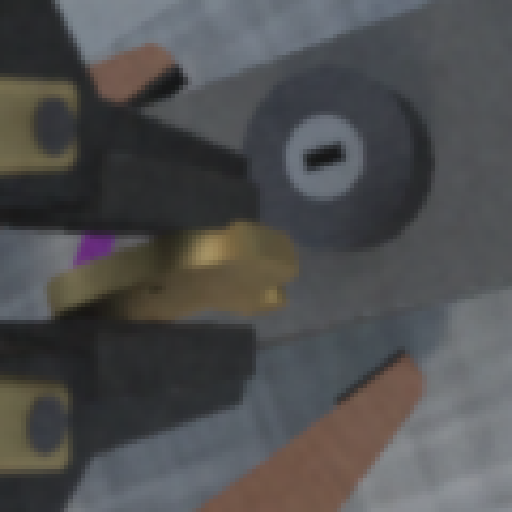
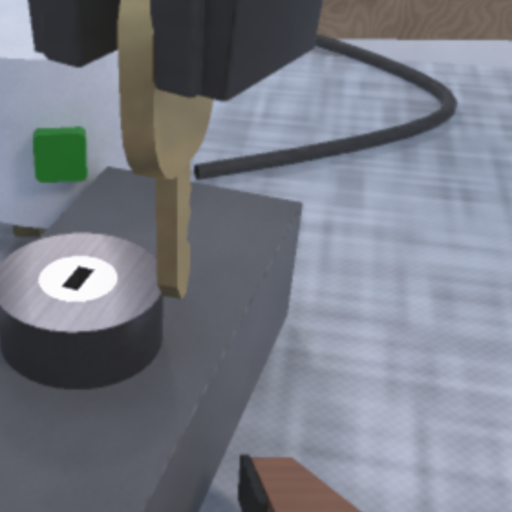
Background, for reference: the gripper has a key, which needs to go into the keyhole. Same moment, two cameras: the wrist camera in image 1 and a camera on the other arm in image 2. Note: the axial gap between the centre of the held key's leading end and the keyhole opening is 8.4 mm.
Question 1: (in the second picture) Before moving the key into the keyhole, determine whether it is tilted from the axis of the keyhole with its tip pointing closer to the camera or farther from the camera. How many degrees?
Closer, 6 deg
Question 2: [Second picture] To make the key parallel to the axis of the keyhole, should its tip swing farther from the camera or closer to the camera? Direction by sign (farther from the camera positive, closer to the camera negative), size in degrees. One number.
6
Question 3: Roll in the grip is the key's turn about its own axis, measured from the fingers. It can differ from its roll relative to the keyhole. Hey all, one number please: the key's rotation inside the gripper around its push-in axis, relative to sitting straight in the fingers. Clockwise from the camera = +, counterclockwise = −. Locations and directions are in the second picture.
-18°
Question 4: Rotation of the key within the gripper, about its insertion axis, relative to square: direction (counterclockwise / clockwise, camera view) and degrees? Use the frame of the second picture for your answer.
counterclockwise, 18°
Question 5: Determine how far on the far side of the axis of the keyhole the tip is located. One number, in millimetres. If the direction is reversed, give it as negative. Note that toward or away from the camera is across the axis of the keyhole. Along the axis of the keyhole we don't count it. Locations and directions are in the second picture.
-16.1
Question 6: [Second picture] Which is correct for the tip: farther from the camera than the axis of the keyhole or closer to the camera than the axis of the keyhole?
Closer
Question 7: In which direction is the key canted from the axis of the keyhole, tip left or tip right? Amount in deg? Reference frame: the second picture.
Right, 2 deg
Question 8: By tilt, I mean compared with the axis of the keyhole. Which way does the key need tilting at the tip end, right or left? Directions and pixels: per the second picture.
Left
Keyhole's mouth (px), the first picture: (324, 156)
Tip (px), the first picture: (274, 300)
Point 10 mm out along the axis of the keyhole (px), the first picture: (297, 148)
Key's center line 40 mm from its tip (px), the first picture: (140, 274)
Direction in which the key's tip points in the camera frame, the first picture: [0.44, 0.07, 0.89]
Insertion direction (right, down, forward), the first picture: [0.50, -0.01, 0.86]
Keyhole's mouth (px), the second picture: (78, 278)
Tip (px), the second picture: (174, 294)
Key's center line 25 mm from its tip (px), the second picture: (173, 114)
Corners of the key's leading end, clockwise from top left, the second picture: (166, 289), (186, 292), (182, 299), (162, 296)
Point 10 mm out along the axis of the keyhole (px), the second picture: (75, 223)
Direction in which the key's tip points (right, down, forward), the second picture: [0.06, 0.86, 0.50]
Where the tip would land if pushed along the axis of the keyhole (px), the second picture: (172, 342)
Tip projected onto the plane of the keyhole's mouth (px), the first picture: (297, 300)
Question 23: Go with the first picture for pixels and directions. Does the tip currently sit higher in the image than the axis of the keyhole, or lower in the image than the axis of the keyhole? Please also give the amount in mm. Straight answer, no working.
Lower, 21.3 mm
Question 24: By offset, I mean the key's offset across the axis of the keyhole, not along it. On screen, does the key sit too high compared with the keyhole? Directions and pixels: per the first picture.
No
